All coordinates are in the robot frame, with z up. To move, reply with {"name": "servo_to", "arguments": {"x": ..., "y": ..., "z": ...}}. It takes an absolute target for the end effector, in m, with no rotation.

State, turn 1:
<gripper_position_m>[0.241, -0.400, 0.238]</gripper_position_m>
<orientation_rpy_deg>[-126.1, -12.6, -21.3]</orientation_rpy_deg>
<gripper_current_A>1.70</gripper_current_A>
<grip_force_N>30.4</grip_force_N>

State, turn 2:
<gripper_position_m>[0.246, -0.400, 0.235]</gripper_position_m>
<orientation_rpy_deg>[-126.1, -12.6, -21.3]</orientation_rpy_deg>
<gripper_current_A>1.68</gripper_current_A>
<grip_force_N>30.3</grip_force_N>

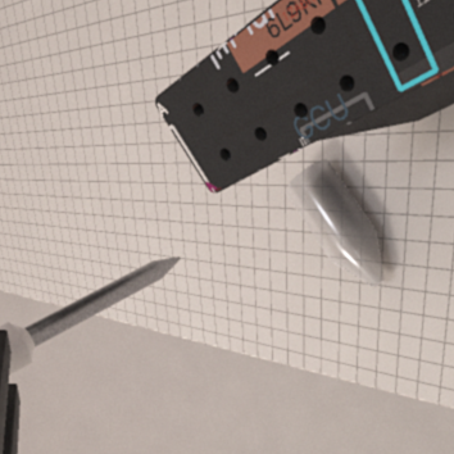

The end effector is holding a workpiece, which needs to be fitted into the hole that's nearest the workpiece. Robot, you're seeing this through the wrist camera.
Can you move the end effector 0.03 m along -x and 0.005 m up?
{"name": "servo_to", "arguments": {"x": 0.216, "y": -0.400, "z": 0.240}}

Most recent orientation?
[-126.1, -12.6, -21.3]
